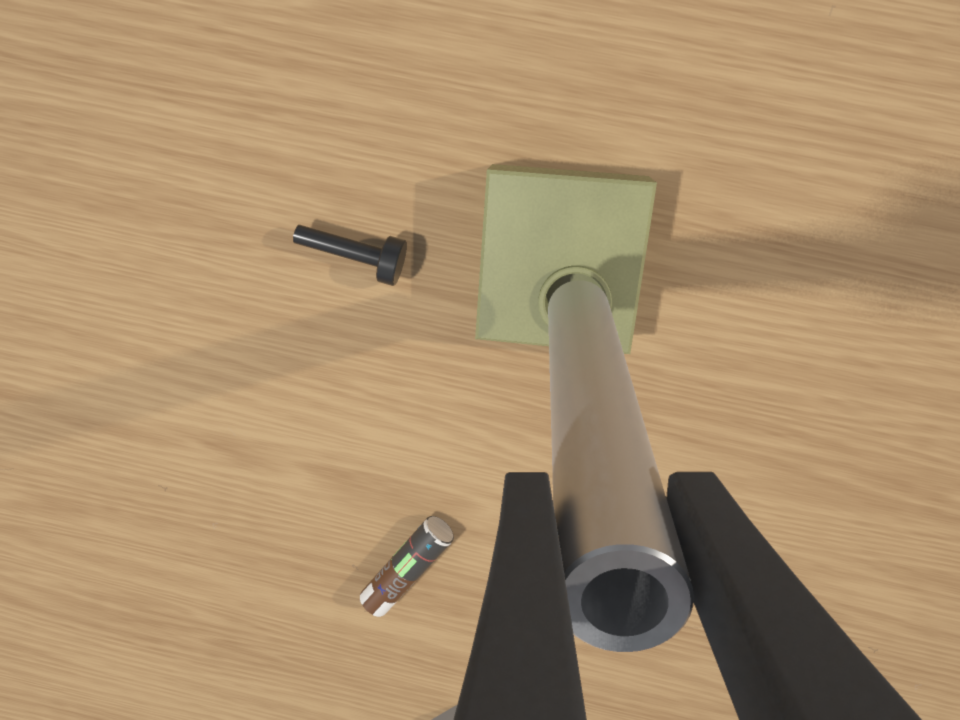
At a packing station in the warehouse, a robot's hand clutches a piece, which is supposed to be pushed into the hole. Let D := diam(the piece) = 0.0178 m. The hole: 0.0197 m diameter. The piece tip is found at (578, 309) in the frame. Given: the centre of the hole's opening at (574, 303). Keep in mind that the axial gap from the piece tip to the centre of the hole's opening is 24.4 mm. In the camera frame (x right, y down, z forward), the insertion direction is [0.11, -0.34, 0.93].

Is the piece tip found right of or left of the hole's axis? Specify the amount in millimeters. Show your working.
Leading end at (578, 309), hole at (574, 303)
Gap along the axis ≈ 24.4 mm
Pushed straight in, it lands at (576, 288)
Its miss has a component of 2.6 px right
Scale that way ≈ 3.09 px/mm
Offset = 2.6 / 3.09 = 0.8 mm
Answer: Right, 0.8 mm
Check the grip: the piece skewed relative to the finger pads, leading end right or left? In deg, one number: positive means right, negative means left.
+4
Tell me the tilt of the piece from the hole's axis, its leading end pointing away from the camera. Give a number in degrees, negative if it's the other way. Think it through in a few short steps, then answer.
Leading end at (578, 309)
50 mm back along its center line: (589, 378)
If it were straight, that would be at (585, 371)
The difference has a component of 7.4 px away from the camera
At about 4.12 px/mm, that's 7.4 / 4.12 = 1.8 mm
Its back end leans asin(1.8 / 50) = 2° that way, so its leading end points toward the camera
Answer: -2
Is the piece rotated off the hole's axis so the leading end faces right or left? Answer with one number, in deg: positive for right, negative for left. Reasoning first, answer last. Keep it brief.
Leading end at (578, 309)
50 mm back along its center line: (589, 378)
If it were straight, that would be at (585, 371)
The difference has a component of 3.0 px right
At about 4.49 px/mm, that's 3.0 / 4.49 = 0.7 mm
Its back end leans asin(0.7 / 50) = 1° that way, so its leading end points left
Answer: -1
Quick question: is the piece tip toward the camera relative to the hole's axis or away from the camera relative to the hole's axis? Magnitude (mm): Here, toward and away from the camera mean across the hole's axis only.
Toward, 4.9 mm
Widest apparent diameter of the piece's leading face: 61 px
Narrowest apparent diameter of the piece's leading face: 57 px
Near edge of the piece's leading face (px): (575, 280)
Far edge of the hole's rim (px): (578, 331)
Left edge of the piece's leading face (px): (548, 313)
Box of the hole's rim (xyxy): [544, 273, 605, 331]
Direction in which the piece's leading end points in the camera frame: [0.09, -0.38, 0.92]
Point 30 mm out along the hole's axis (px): (577, 331)
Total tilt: 2 deg
